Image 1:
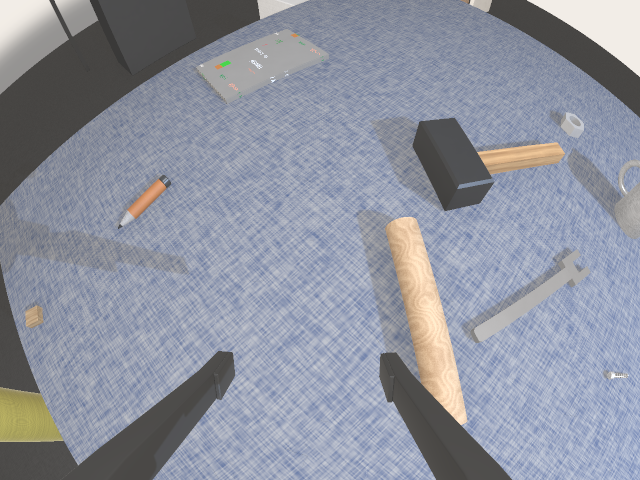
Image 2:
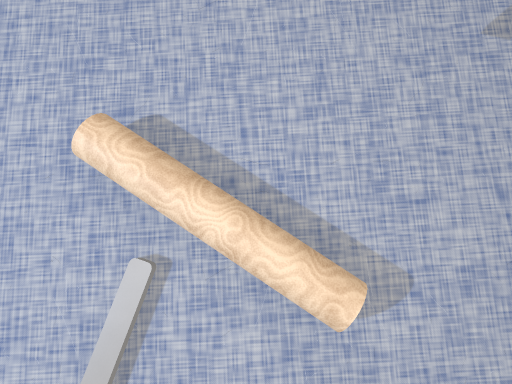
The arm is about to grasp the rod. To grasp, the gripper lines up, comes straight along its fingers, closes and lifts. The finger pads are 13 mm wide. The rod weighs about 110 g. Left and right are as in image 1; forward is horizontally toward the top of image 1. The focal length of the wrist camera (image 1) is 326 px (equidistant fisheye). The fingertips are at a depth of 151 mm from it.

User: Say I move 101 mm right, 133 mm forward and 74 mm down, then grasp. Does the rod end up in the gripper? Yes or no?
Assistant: No

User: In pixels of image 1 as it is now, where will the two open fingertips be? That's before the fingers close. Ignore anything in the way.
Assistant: [389, 210] and [466, 210]
